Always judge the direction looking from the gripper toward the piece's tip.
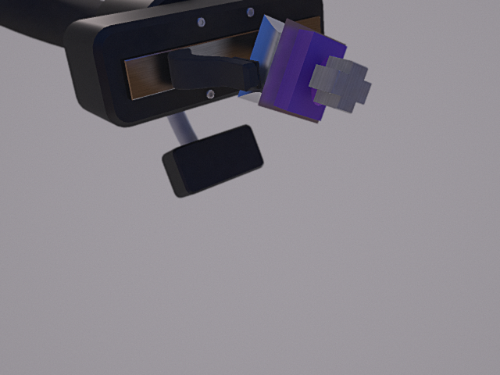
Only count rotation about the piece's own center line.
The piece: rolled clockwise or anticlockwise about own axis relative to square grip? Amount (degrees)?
anticlockwise, 28 deg
